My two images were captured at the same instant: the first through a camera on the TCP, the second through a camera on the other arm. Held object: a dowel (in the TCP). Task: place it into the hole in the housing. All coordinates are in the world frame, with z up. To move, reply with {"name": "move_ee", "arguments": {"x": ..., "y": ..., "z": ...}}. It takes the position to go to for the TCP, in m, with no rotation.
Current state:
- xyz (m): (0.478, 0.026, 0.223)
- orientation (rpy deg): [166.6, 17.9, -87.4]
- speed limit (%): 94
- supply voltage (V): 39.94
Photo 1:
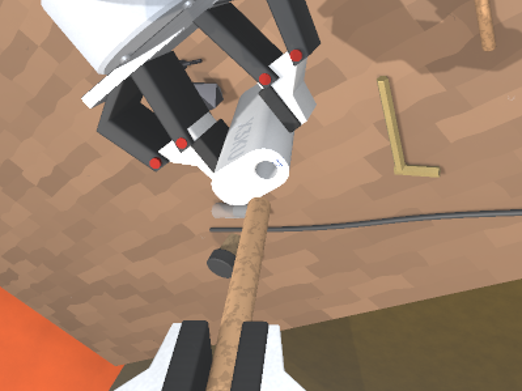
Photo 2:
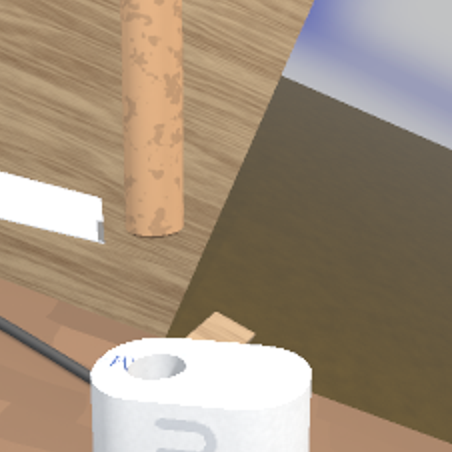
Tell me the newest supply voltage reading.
39.94 V

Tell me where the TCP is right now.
(0.478, 0.026, 0.223)
